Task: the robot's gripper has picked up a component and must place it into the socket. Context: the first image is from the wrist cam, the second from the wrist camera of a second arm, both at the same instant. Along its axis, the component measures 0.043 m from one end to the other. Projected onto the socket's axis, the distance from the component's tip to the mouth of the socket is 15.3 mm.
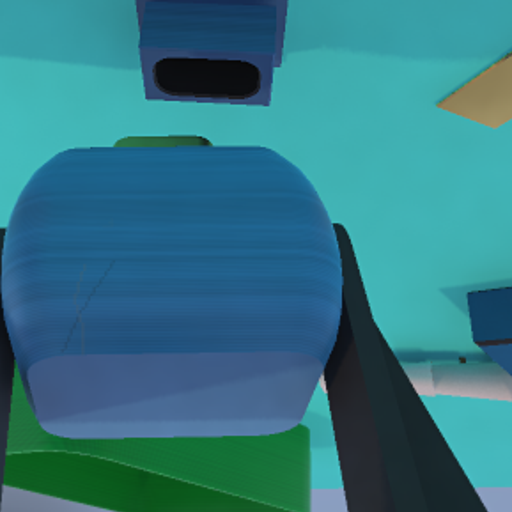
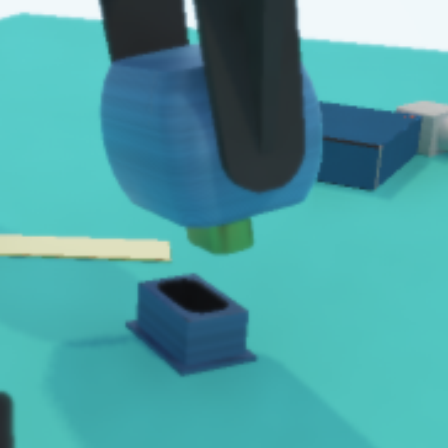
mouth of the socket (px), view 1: [206, 78]
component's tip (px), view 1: [162, 154]
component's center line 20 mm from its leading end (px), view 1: [166, 251]
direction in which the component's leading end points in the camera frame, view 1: [-0.02, -0.72, 0.69]
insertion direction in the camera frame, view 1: [0.12, -0.81, 0.57]
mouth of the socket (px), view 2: [192, 295]
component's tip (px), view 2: [220, 243]
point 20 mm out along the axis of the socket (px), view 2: [197, 216]
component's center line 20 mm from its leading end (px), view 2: [209, 158]
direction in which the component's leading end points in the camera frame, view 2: [0.17, 0.95, 0.27]
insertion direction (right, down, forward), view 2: [-0.02, 0.94, 0.35]
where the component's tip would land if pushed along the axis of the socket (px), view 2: [216, 304]
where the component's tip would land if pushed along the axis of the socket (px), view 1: [171, 85]
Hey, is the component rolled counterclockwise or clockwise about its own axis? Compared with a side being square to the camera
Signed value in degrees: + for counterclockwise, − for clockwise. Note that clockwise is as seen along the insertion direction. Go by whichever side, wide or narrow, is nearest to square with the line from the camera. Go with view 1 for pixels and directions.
-3
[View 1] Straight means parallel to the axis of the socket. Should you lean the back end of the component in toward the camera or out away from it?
away
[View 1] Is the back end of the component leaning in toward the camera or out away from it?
toward
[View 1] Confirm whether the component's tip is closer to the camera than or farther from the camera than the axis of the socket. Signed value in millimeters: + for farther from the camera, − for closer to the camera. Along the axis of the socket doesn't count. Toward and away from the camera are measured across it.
3.2
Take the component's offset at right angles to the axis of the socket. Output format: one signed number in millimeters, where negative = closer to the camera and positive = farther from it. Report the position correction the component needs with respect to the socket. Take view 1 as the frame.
-3.2
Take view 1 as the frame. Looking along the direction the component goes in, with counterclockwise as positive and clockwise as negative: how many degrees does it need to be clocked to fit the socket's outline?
5°
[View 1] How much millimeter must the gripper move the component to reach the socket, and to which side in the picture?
6.5 mm to the right
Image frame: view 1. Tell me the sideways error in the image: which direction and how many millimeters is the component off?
Left, 6.5 mm
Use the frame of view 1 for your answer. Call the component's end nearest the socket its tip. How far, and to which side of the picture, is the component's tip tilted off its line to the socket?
8° to the left
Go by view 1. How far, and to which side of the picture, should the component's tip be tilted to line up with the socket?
8° to the right
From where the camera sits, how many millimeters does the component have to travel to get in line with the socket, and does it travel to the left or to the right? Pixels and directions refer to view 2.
5.7 mm, to the left
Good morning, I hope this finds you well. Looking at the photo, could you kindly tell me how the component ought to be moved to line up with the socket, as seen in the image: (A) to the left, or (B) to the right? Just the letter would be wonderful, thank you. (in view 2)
A
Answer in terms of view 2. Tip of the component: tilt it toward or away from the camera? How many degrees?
Away, 3°
